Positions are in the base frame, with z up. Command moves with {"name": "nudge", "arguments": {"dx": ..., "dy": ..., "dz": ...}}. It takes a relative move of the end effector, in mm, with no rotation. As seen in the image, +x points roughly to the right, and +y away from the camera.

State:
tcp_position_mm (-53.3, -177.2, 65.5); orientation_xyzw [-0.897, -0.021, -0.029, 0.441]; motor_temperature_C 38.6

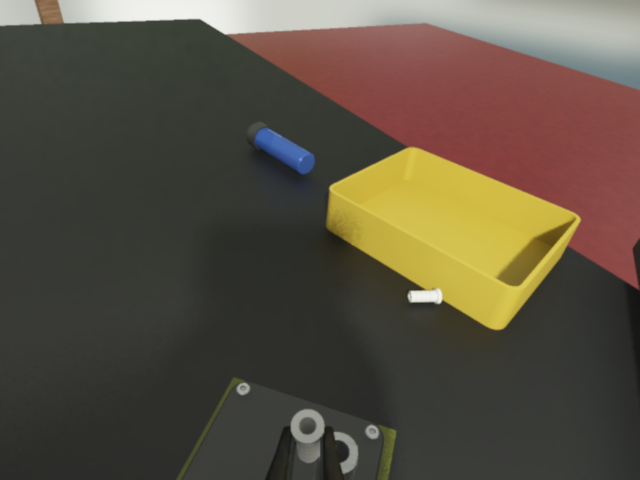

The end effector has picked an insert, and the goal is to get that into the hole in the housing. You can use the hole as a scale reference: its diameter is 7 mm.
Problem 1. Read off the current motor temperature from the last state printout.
38.6 C

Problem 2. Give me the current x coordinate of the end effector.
-53.3 mm

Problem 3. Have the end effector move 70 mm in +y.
{"name": "nudge", "arguments": {"dx": 0.0, "dy": 70.0, "dz": 0.0}}

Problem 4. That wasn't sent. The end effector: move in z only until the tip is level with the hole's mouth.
{"name": "nudge", "arguments": {"dx": 0.0, "dy": 0.0, "dz": -0.6}}
